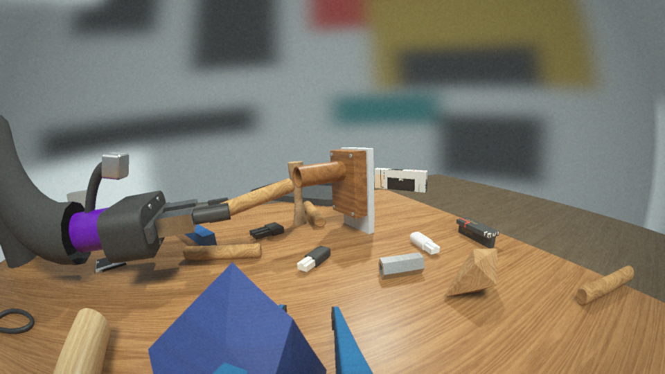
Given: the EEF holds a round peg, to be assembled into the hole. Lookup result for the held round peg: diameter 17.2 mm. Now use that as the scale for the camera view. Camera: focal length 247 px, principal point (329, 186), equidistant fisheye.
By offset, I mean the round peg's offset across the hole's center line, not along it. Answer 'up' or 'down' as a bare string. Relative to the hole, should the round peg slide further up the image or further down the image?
up
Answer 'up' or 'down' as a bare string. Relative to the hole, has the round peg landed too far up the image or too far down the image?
down
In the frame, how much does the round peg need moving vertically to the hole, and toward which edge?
8 mm, toward the top edge
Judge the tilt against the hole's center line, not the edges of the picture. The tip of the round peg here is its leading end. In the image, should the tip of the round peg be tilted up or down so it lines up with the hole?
down
